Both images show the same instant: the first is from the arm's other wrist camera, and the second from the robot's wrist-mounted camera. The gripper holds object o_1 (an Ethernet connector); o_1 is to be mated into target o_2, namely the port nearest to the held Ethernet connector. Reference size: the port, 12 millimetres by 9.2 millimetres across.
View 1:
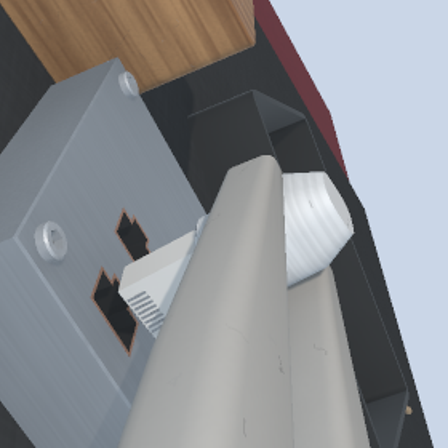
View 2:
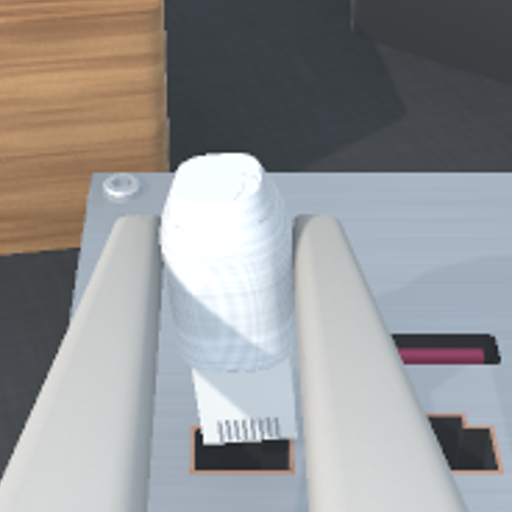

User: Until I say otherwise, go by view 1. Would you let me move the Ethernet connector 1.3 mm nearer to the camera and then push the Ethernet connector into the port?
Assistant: No. Swing the Ethernet connector's tail end 6 degrees toward the bottom of the picture, pivoting on its tip. Then make that move, and guide it straight in.

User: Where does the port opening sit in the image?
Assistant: (115, 311)

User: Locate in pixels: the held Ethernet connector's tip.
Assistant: (140, 304)

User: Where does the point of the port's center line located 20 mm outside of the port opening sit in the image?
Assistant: (224, 270)

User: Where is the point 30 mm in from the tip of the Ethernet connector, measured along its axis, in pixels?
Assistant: (297, 223)

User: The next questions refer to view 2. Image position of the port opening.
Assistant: (242, 449)

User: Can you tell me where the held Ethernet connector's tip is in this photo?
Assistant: (250, 423)

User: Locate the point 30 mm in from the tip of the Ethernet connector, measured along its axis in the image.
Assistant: (225, 232)

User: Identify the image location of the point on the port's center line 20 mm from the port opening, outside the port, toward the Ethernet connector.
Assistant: (243, 333)

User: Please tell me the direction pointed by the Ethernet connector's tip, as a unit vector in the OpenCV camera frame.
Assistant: [0.11, 0.85, 0.52]

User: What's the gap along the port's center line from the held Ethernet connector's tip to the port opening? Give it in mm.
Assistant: 3.8 mm

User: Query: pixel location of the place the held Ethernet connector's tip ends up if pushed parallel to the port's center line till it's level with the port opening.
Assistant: (250, 444)

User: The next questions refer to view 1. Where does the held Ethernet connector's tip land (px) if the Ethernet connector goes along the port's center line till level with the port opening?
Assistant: (119, 312)

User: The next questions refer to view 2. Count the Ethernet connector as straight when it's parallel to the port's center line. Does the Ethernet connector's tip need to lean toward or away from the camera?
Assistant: It needs to lean away from the camera.

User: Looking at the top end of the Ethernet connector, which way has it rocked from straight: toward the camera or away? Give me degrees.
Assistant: Away from the camera, 2°
